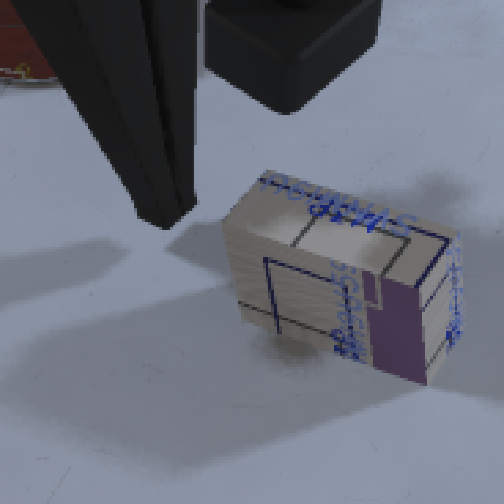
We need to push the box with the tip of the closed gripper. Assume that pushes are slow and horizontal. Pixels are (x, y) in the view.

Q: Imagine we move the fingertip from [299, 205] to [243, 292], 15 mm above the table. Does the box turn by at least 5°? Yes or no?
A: Yes
